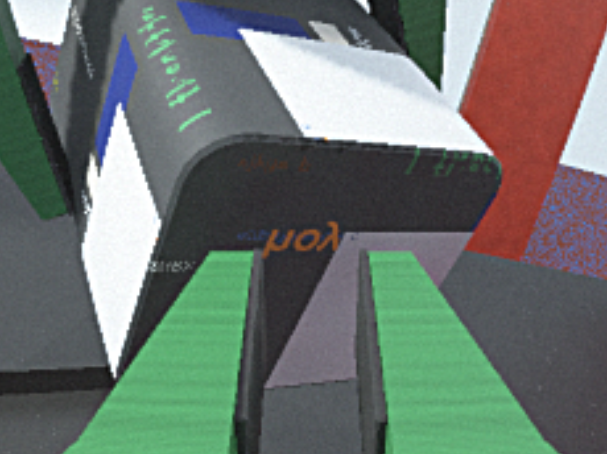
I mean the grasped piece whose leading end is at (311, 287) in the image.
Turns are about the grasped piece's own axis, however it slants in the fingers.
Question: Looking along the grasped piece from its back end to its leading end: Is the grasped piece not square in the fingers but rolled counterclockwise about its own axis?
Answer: yes
